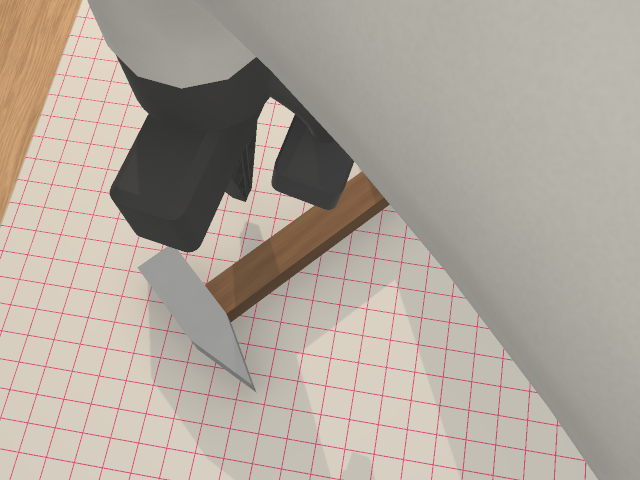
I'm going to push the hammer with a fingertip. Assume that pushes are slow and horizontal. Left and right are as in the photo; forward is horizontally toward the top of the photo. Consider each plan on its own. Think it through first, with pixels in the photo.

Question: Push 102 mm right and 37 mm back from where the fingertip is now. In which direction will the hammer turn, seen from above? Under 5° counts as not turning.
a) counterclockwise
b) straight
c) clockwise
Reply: Center of mass: (217, 296)
Path: (242, 193) to (405, 245)
Looking along the push, its line passes 70 mm left of the center of mass.
Pushing on the left turns it clockwise.
Answer: c

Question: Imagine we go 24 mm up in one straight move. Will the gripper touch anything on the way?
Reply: Path of the gripper's tip: (242, 193) to (237, 176)
Height above the table: 10 mm to 34 mm
Nothing is in the way.
Answer: No

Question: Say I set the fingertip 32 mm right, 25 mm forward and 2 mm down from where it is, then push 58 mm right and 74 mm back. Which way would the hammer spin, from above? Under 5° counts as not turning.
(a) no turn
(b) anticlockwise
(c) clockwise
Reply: Center of mass: (217, 296)
Path: (292, 159) to (385, 265)
Looking along the push, its line passes 93 mm left of the center of mass.
Pushing on the left turns it clockwise.
Answer: c

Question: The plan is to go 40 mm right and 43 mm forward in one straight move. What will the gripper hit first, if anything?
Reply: Path of the gripper's tip: (242, 193) to (304, 133)
Height above the table: 10 mm to 10 mm
Nothing is in the way.
Answer: Nothing

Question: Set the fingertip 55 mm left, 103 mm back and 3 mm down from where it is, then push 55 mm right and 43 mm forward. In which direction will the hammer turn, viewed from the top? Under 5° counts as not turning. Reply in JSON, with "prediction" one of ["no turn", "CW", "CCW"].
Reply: Center of mass: (217, 296)
Path: (144, 352) to (238, 283)
The line of the push goes through the center of mass.
That leaves almost no lever to turn it.
Answer: {"prediction": "no turn"}

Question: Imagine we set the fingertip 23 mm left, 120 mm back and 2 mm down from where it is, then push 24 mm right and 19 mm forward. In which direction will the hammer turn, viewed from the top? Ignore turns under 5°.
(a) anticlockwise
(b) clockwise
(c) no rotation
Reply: Center of mass: (217, 296)
Path: (194, 380) to (237, 348)
Looking along the push, its line passes 32 mm right of the center of mass.
Pushing on the right turns it counterclockwise.
Answer: a
